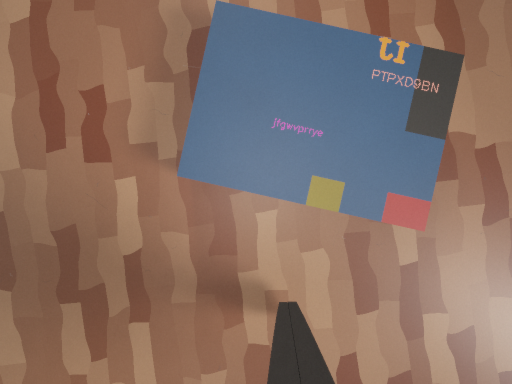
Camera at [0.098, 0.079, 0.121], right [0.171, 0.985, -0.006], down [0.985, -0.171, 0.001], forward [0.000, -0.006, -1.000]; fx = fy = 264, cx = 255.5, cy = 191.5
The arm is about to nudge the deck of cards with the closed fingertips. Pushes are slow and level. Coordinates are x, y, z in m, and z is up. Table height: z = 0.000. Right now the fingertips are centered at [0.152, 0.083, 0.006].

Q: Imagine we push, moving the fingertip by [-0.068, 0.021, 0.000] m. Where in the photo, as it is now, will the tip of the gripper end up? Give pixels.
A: [307, 150]

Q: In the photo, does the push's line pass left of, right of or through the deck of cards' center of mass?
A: Through it

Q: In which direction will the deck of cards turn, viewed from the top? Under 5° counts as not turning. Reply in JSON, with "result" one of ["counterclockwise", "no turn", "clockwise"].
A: {"result": "no turn"}

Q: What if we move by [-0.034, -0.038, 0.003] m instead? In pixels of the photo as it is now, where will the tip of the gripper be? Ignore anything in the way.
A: [185, 251]

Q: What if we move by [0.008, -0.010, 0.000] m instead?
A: [268, 334]
